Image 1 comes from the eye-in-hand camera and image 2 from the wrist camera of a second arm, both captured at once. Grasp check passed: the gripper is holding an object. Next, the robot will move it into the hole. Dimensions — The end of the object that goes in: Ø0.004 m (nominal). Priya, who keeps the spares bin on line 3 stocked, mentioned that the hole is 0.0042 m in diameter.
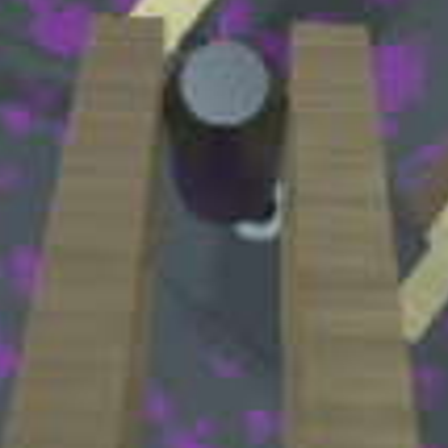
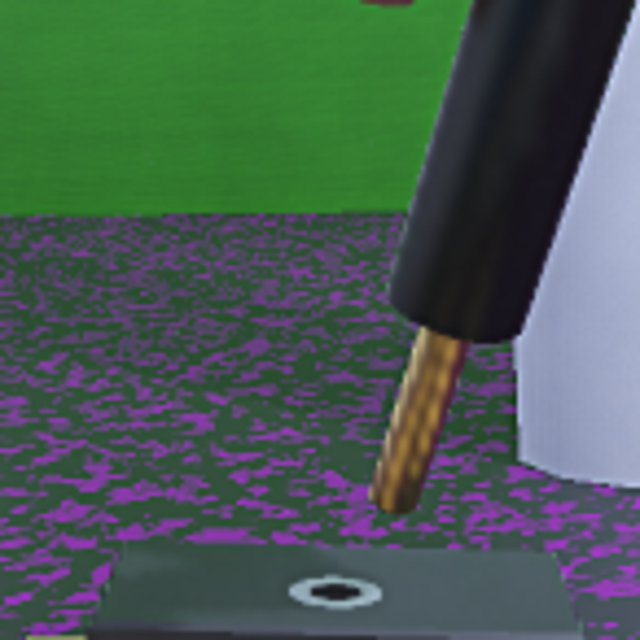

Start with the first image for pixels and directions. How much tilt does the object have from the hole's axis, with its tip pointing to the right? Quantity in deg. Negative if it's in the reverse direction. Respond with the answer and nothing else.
-1
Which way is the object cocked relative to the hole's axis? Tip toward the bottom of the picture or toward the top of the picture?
down
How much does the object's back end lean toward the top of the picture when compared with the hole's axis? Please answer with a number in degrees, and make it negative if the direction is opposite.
+22
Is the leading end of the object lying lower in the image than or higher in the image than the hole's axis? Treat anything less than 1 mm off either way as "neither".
higher
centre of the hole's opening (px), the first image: (259, 207)
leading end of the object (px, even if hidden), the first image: (226, 202)
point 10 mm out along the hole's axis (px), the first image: (259, 227)
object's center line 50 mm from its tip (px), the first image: (225, 102)
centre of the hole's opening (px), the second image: (335, 592)
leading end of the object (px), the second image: (391, 504)
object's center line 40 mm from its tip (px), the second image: (545, 25)
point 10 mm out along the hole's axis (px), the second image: (339, 470)
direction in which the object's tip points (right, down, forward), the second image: [-0.25, 0.84, 0.48]
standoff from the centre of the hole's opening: 7 mm
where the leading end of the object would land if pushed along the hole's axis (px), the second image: (387, 591)
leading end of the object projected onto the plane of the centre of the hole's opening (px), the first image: (227, 189)
